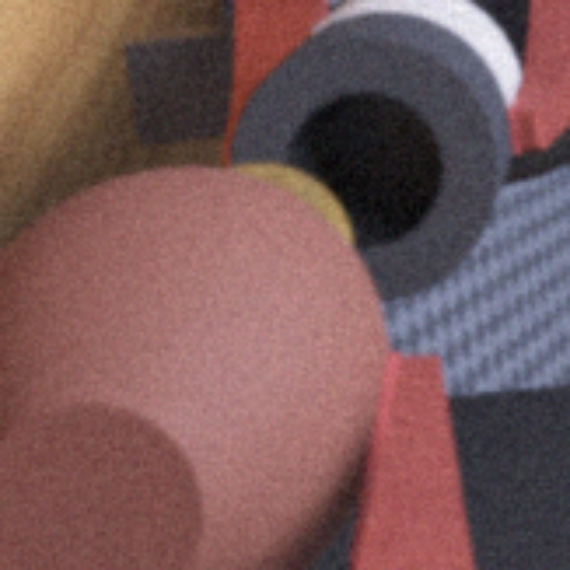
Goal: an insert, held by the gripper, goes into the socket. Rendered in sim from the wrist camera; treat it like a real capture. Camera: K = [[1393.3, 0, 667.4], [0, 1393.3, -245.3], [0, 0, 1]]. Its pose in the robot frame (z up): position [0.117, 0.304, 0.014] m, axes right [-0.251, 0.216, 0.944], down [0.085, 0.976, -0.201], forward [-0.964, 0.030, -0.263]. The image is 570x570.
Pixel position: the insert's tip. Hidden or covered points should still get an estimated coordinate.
[263, 251]
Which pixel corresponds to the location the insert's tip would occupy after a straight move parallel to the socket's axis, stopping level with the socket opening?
[332, 154]
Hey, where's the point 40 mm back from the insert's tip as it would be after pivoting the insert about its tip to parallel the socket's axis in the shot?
[86, 499]
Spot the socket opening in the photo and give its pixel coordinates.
[364, 169]
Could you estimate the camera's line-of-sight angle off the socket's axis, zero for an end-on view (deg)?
21°
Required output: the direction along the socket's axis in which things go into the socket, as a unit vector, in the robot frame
[-0.96, 0.00, -0.27]
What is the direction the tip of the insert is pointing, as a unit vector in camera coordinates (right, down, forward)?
[-0.04, -0.02, 1.00]
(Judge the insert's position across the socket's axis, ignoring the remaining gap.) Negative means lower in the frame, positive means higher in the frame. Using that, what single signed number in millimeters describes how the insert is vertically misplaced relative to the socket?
+1.7 mm
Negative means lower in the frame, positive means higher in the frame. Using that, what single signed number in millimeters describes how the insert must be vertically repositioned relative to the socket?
-1.7 mm
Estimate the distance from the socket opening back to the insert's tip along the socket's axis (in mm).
27.9 mm
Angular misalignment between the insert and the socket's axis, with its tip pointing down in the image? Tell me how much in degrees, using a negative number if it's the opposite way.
0
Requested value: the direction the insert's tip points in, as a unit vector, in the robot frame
[-0.95, 0.00, -0.30]
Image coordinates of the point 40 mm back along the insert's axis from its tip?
[102, 494]
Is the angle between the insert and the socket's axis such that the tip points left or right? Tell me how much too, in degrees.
left, 1°
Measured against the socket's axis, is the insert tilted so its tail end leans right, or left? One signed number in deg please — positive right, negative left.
1
